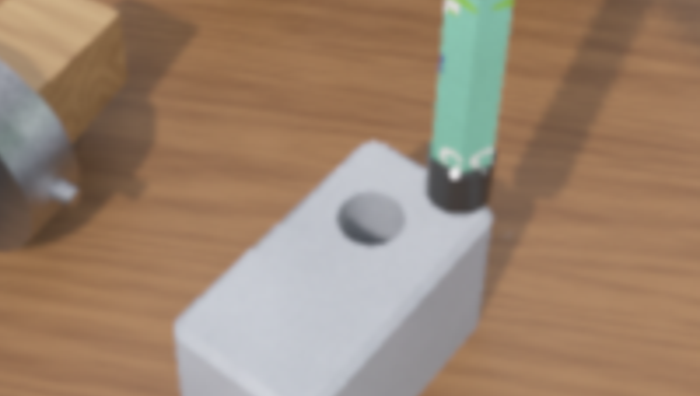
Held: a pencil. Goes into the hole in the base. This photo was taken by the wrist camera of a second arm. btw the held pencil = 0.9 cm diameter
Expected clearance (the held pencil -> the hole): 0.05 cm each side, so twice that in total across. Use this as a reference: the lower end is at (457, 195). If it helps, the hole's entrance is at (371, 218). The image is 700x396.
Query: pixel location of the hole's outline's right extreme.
(405, 220)

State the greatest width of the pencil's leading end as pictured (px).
52 px

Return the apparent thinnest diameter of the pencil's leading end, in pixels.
38 px

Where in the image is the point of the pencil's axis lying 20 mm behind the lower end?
(469, 85)

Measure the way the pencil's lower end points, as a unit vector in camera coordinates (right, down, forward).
[-0.07, 0.80, 0.60]

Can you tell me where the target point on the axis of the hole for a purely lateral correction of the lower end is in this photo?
(374, 148)

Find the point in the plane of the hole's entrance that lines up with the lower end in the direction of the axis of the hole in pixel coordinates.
(450, 265)

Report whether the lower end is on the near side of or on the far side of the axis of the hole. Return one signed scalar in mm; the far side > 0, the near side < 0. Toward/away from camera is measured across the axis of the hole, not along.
-7

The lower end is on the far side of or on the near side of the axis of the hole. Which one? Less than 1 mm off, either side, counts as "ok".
near side

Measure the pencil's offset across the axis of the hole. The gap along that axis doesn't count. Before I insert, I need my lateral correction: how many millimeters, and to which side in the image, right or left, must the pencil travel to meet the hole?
12 mm, left

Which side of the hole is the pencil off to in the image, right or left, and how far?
Right, 12 mm

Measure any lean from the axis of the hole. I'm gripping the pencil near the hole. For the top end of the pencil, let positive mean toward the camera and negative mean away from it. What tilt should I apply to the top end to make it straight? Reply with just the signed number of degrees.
3
